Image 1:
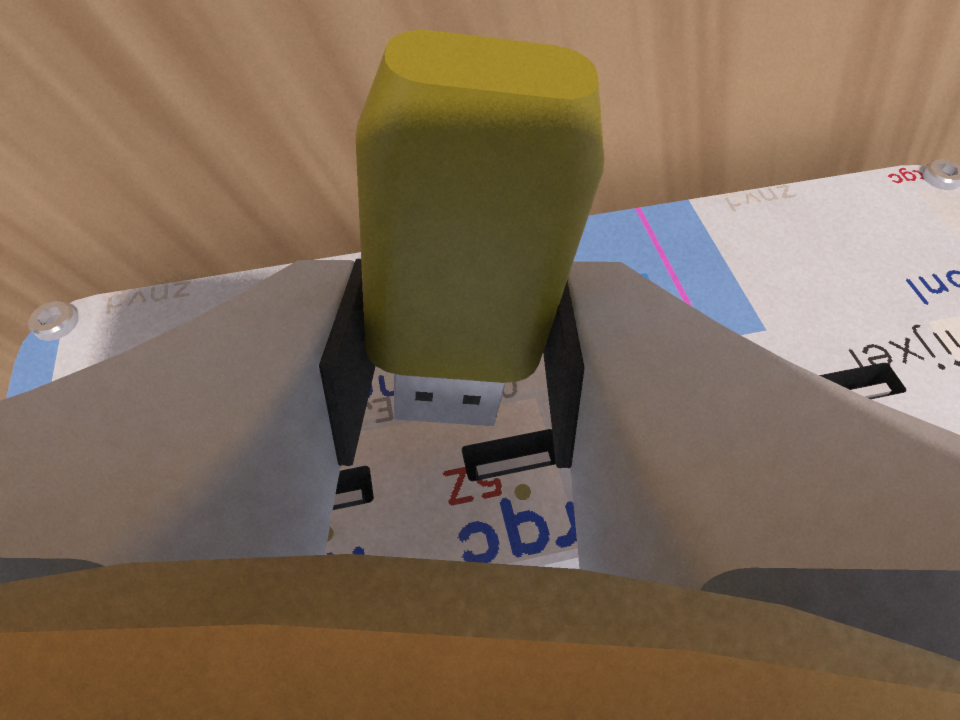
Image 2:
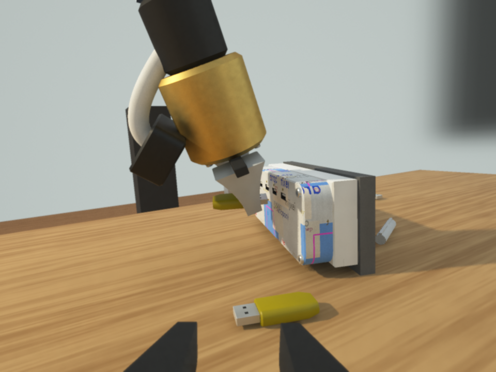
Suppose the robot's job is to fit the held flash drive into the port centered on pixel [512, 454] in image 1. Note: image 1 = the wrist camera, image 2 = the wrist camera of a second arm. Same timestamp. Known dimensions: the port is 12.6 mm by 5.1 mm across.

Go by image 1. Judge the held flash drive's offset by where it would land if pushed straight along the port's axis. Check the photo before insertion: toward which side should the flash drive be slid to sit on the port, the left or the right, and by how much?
The right, 8.4 mm

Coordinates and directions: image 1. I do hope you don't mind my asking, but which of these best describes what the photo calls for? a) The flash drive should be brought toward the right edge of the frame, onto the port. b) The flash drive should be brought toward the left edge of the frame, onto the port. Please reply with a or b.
a

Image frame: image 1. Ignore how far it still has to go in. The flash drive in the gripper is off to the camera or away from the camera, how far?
Away from the camera, 2.0 mm.

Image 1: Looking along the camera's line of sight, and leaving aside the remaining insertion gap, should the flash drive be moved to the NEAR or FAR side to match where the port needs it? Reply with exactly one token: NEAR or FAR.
NEAR

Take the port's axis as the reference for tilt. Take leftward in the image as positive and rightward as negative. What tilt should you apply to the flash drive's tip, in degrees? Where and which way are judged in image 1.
-6.8°

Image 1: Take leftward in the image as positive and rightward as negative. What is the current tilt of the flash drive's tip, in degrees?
6.8°

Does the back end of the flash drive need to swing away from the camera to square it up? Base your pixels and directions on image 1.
No

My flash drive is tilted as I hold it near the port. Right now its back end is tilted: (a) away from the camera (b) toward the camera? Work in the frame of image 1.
a

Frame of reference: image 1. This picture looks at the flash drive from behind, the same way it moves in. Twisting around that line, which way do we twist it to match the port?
Counterclockwise.

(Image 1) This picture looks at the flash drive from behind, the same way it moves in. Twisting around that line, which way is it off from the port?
Clockwise.
